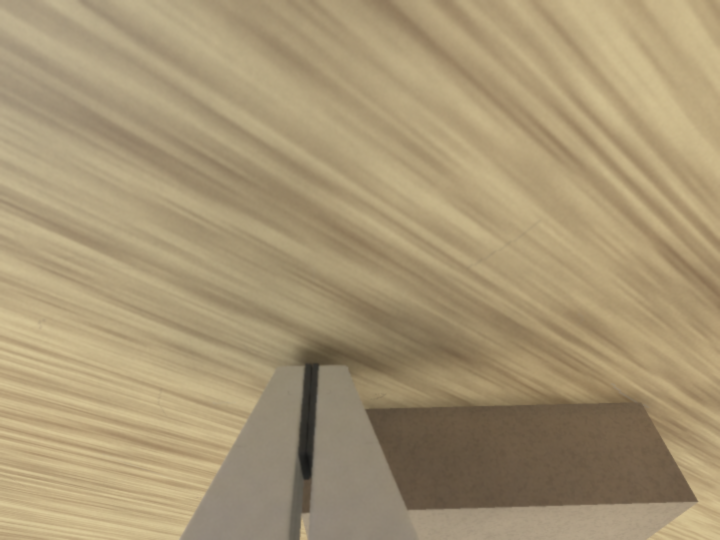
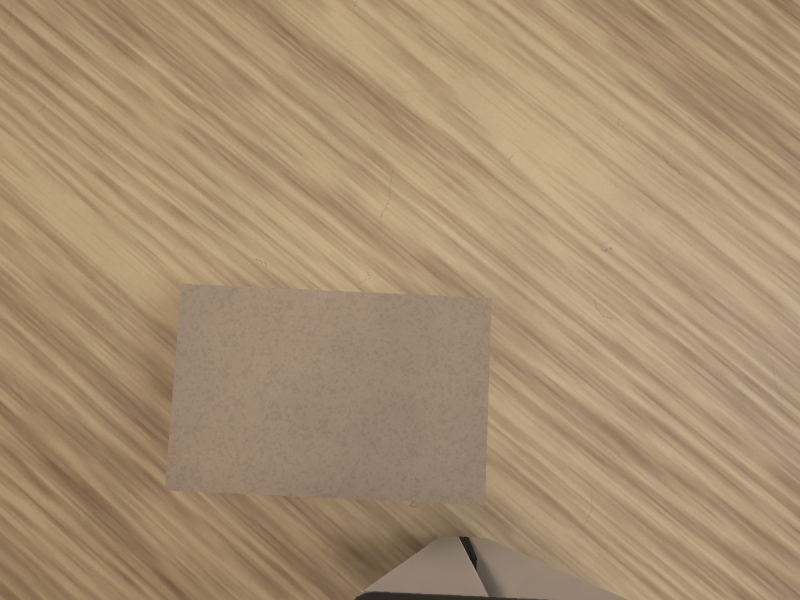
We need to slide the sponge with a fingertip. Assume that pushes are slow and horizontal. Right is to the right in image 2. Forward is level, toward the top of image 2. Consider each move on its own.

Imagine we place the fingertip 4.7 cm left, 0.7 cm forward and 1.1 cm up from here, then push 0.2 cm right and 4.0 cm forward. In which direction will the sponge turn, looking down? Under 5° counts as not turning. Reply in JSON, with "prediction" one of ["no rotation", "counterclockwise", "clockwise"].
{"prediction": "no rotation"}

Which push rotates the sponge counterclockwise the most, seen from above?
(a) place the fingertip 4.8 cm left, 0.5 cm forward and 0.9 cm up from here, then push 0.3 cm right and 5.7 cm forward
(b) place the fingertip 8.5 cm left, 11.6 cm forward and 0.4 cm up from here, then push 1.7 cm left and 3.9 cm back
(b)

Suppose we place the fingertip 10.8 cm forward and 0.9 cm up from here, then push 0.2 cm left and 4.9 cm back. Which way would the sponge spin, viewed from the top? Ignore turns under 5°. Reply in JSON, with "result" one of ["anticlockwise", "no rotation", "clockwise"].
{"result": "clockwise"}

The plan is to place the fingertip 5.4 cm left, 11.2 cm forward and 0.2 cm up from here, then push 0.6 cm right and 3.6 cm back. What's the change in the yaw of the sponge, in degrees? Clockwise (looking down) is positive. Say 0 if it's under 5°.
0

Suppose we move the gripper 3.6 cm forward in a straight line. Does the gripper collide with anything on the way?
Yes

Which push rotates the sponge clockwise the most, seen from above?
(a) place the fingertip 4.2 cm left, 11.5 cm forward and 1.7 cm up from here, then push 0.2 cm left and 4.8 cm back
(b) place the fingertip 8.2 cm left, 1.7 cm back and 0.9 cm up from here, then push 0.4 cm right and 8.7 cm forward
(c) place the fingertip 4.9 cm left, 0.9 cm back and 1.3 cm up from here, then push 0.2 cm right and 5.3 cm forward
(b)

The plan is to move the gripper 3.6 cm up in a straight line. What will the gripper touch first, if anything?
Nothing

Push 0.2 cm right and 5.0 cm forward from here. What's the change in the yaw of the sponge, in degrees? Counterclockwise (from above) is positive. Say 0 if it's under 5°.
25

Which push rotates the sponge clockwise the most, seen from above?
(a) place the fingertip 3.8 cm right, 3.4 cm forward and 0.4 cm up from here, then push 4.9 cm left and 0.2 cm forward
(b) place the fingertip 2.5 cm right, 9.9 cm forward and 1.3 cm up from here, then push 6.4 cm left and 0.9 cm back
(a)

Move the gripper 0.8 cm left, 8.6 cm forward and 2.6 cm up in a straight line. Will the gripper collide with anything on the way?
Yes
